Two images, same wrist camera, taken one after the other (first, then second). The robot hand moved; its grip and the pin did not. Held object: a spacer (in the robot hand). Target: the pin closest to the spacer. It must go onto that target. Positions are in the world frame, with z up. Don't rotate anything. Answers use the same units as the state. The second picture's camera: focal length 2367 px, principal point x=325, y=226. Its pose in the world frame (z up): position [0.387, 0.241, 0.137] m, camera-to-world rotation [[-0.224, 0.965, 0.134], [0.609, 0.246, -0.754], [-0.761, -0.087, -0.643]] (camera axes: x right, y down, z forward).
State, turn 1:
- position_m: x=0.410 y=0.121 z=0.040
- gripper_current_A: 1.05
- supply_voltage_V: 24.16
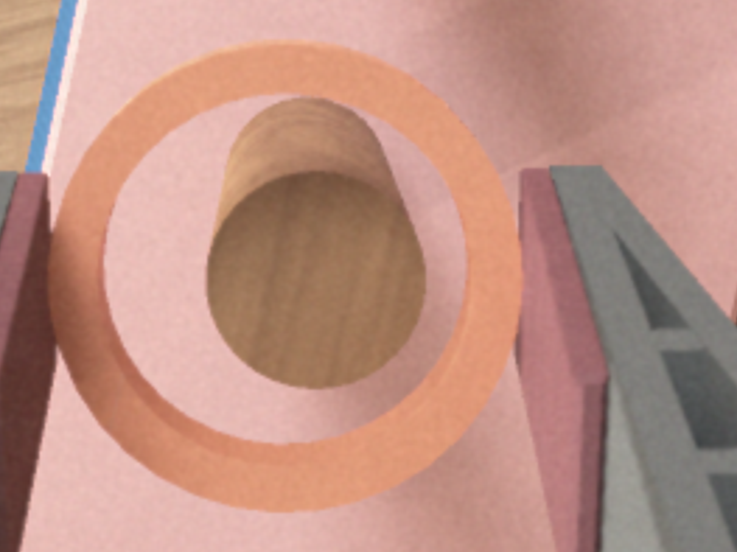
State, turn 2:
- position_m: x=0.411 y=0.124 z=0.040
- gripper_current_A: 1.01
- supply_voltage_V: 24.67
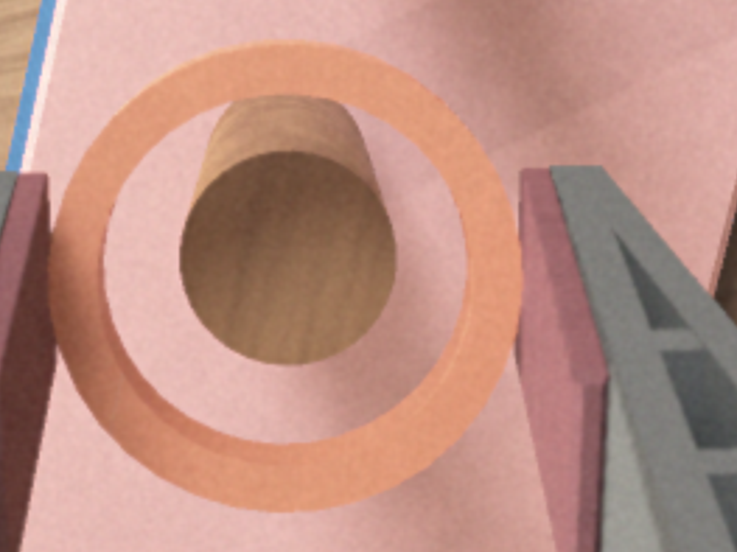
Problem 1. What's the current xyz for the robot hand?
x=0.411 y=0.124 z=0.040
